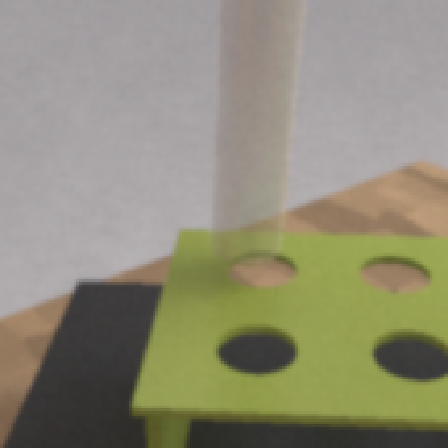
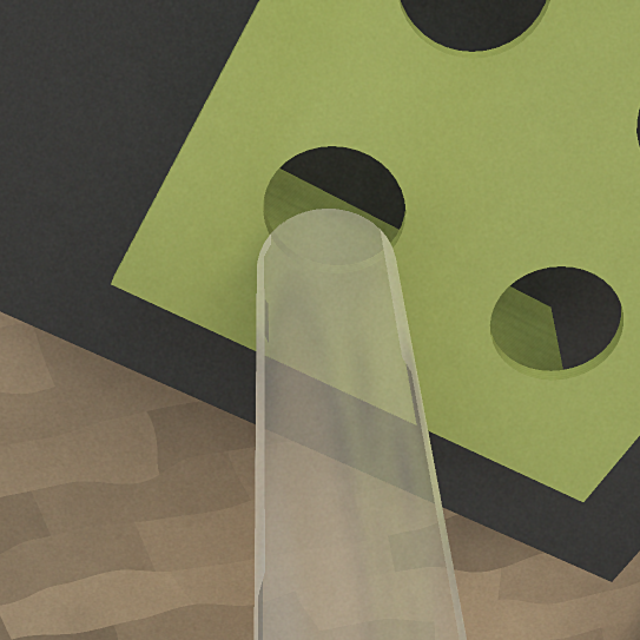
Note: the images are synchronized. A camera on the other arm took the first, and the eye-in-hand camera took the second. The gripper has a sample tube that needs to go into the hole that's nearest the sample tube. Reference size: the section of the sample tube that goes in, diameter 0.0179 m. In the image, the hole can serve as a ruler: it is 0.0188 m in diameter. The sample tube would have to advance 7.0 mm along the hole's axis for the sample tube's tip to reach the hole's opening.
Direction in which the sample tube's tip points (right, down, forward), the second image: [-0.12, -0.53, 0.84]
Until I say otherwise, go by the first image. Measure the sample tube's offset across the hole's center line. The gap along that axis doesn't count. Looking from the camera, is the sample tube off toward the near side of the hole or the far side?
Near side
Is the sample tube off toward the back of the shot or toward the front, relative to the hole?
Toward the front
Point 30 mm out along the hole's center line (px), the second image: [323, 334]
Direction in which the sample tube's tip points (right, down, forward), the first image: [-0.05, 0.83, 0.55]
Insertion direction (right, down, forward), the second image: [-0.03, -0.54, 0.84]
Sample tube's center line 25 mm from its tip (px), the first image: [251, 163]
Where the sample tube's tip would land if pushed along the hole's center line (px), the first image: [245, 271]
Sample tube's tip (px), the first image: [245, 248]
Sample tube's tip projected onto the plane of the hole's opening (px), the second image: [329, 241]
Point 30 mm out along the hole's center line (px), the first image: [264, 165]
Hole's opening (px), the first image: [261, 268]
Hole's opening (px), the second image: [334, 211]
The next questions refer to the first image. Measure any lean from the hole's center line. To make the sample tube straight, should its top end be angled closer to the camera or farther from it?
It should be angled farther from the camera.
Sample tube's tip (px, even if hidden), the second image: [326, 267]
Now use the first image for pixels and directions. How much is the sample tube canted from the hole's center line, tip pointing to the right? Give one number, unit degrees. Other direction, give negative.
-3
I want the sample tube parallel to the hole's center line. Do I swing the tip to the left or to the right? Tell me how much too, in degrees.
3° right
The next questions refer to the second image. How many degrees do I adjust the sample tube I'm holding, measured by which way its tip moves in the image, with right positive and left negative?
5°
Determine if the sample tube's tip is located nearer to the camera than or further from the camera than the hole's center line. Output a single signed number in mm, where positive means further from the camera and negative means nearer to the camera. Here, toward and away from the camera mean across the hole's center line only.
+4.5
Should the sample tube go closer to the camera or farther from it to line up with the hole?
Closer
